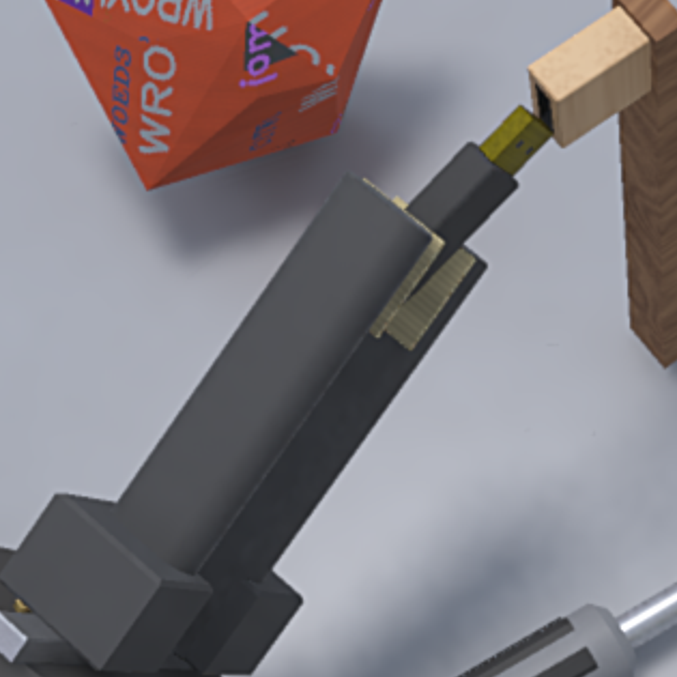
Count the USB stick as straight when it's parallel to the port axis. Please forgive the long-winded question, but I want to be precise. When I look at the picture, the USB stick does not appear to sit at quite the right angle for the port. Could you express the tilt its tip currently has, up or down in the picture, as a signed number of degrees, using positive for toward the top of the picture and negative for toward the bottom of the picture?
+12°

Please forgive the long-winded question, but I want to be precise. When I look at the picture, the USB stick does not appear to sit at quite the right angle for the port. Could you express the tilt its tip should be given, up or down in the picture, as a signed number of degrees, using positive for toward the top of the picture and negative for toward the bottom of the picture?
-12°

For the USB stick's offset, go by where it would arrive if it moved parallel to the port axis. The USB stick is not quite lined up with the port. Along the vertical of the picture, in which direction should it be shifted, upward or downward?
Upward

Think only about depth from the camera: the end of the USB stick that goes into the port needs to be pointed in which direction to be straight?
Away from the camera

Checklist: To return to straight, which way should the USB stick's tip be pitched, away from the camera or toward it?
The tip should be pitched 20° away from the camera.

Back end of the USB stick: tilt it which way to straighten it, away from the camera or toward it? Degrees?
Toward the camera, 20°
